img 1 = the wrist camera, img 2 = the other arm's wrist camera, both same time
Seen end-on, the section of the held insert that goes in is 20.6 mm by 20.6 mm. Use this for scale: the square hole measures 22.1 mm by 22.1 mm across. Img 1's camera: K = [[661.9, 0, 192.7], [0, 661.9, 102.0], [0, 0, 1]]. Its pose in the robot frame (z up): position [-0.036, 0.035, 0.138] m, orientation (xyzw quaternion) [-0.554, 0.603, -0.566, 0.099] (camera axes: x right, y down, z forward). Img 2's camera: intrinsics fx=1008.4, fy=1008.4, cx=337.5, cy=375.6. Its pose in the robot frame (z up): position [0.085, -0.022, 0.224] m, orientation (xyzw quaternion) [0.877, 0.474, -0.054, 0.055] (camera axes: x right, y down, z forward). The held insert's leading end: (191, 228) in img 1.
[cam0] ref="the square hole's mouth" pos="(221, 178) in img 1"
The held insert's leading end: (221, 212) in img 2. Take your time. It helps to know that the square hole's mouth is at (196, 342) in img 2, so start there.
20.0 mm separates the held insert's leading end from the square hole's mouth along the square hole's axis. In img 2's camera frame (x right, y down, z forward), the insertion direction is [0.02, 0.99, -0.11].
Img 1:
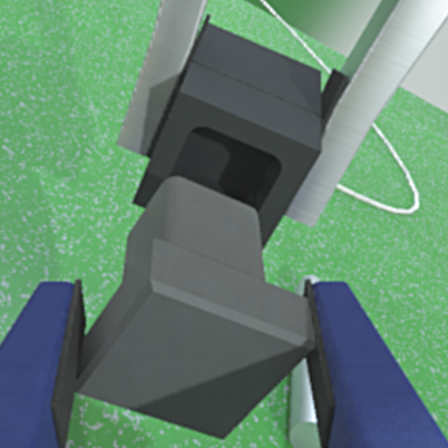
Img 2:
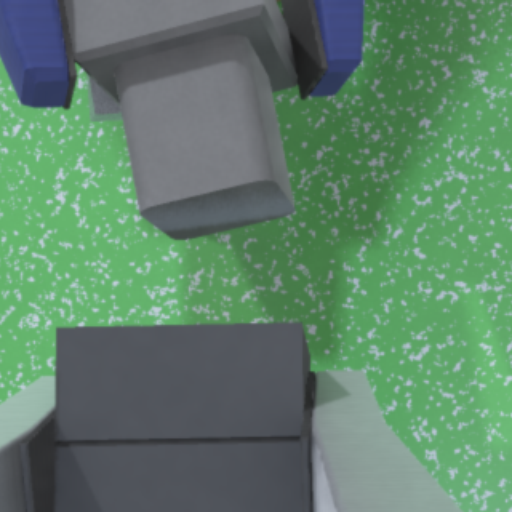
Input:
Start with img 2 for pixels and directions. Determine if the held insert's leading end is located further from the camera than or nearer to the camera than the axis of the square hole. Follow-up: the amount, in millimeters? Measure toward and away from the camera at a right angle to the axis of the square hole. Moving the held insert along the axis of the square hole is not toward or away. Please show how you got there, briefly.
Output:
Img 2: tip at (221, 212), square hole at (196, 342)
Img 1: tip at (191, 228), square hole at (221, 178)
Let g be the gap along the axis, d the offset away from img 2's camera, and s the offset to the right in img 2
s ≈ 3.7 mm
In img 2 it looks 19.8 mm out along the axis: 0.99 g - 0.15 d = 19.8
In img 1 it looks 10.8 mm out along the axis: 0.58 g + 0.81 d - 0.06 s = 10.8
Solving: g = 19.9 mm, d = -0.6 mm
So: 0.6 mm nearer
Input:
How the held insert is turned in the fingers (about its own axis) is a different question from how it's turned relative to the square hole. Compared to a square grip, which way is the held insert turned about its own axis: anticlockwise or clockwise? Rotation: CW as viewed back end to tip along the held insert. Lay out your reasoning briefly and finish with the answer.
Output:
Across its tip, its midline runs from (156, 227) to (286, 196)
Square in the fingers, that would run from (154, 217) to (284, 206)
So it's rolled about 29° clockwise
So: Clockwise
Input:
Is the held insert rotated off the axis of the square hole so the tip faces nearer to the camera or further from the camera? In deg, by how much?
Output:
2 deg nearer
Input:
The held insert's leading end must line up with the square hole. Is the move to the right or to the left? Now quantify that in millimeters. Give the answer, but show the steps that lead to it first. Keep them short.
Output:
Tip at (221, 212), square hole at (196, 342)
Gap along the axis ≈ 20.0 mm
Pushed straight in, it lands at (221, 342)
Its miss has a component of 25.1 px to the right
Scale that way ≈ 6.73 px/mm
Offset = 25.1 / 6.73 = 3.7 mm
So: 3.7 mm left
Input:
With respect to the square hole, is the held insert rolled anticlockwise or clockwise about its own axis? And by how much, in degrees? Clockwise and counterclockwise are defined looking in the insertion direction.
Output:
8 deg clockwise
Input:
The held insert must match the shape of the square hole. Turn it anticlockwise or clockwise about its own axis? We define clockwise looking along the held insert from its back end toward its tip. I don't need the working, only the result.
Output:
Anticlockwise
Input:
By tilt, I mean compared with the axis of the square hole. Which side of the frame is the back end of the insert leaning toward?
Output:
Left
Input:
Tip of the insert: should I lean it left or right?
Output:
Left.
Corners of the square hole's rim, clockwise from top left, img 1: (194, 121), (287, 160), (247, 232), (160, 195)
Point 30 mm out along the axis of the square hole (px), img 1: (201, 270)
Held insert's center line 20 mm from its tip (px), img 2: (197, 88)
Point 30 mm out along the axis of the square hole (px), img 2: (196, 149)
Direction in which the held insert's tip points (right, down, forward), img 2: [0.20, 0.97, -0.12]
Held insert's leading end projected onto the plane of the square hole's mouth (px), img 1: (206, 172)
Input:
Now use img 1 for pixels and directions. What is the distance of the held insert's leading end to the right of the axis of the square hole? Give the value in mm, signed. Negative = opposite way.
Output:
-3.7
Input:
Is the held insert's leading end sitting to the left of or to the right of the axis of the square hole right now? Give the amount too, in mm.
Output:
3.7 mm left
